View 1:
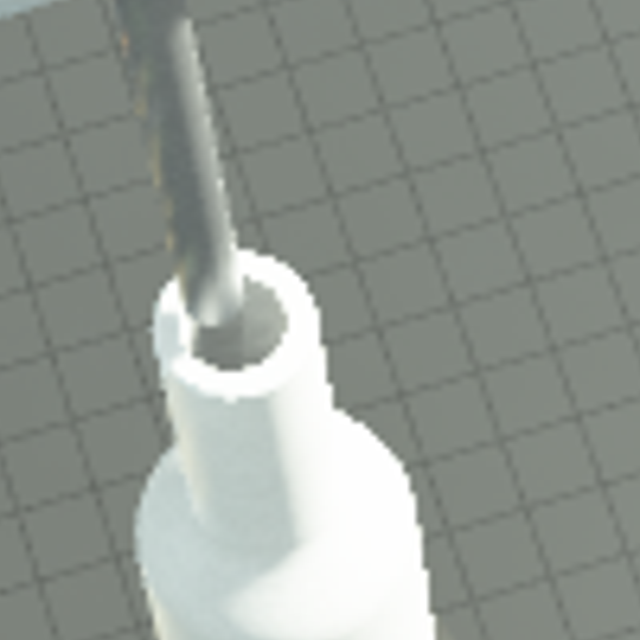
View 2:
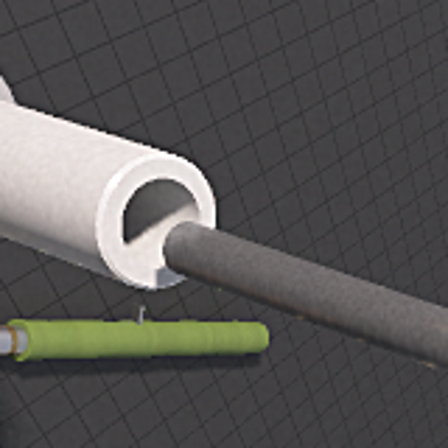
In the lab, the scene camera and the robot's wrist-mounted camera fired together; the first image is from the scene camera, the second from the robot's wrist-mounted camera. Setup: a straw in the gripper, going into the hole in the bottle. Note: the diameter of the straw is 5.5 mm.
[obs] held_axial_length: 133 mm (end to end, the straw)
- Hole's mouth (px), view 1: (233, 323)
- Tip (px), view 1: (212, 296)
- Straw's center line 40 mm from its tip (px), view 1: (160, 49)
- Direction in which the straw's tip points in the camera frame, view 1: [0.05, 0.40, 0.92]
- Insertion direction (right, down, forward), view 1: [0.05, 0.40, 0.91]
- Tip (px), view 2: (186, 248)
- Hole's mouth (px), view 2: (162, 223)
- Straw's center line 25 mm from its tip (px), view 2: (385, 318)
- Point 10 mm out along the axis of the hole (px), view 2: (236, 249)
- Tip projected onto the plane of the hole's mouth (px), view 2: (158, 238)
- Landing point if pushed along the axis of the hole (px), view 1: (216, 317)

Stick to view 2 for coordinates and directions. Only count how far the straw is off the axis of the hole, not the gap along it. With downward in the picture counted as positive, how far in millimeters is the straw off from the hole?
+1.5 mm

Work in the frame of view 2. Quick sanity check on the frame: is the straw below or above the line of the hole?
Below

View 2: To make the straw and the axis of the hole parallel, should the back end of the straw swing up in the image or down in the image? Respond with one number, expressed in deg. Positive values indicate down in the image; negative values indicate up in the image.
0.0

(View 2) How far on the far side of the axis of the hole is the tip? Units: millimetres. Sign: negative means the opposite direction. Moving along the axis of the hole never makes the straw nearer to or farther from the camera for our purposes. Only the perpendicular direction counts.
0.2

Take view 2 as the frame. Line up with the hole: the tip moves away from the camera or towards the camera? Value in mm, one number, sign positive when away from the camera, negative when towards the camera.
-0.2

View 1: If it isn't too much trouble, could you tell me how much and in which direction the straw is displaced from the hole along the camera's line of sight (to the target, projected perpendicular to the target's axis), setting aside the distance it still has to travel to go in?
0.9 mm away from the camera
